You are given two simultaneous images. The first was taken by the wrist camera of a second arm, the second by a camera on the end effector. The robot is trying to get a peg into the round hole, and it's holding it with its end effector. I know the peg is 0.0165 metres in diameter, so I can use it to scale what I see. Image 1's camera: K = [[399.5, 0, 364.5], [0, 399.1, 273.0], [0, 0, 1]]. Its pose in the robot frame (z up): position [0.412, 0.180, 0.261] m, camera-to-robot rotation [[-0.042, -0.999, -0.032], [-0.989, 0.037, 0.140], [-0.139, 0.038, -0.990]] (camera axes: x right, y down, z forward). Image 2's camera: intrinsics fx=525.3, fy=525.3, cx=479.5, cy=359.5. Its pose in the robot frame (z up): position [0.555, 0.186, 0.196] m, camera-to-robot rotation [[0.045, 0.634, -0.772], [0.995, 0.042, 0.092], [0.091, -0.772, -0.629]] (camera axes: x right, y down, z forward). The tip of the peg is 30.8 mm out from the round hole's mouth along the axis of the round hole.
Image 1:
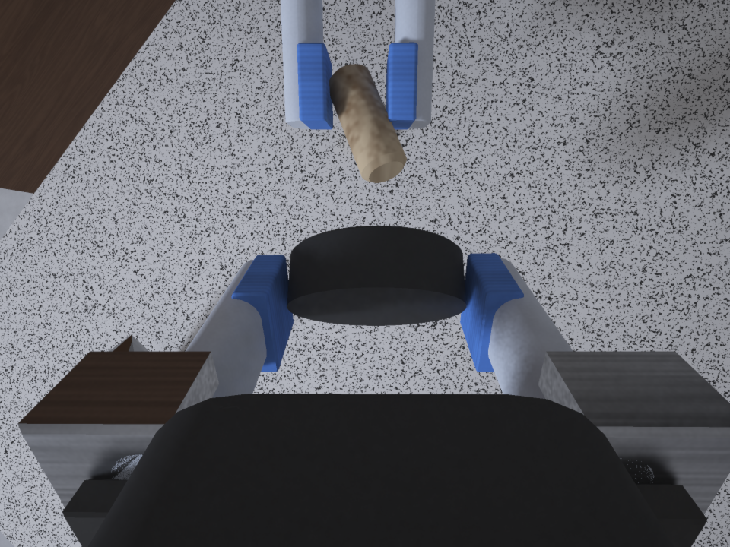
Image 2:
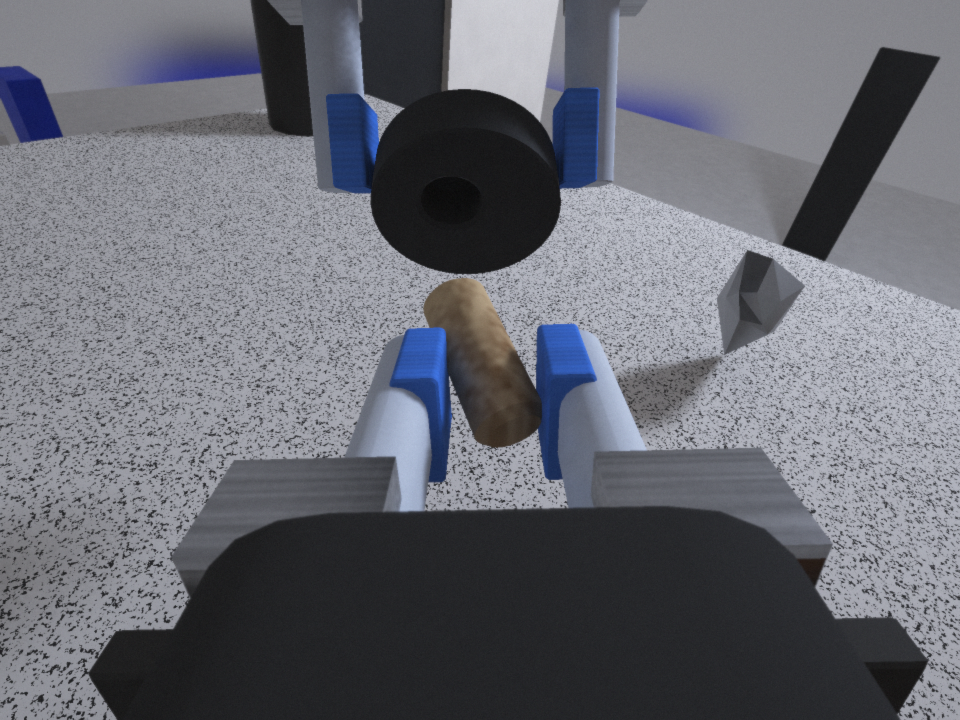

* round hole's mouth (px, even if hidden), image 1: (388, 255)
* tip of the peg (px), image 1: (386, 172)
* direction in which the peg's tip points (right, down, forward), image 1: [0.34, 0.91, -0.24]
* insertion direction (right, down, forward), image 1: [0.00, 0.95, -0.30]
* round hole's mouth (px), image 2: (451, 204)
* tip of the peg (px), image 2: (452, 296)
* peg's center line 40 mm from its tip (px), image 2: (512, 429)
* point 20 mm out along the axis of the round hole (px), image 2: (450, 258)
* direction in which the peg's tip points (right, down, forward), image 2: [-0.35, -0.77, 0.53]
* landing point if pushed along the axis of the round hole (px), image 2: (453, 210)
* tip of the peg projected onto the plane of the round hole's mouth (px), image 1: (387, 258)
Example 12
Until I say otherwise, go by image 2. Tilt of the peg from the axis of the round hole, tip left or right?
left
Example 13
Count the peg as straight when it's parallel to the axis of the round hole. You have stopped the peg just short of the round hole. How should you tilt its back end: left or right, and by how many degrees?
Left, 19.5°
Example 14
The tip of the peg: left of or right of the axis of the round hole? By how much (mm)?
right, 1 mm
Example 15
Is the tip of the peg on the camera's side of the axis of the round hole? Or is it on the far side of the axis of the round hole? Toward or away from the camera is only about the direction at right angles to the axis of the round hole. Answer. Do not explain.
far side
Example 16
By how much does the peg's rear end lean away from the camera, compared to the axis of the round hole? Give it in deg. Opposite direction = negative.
-4.4
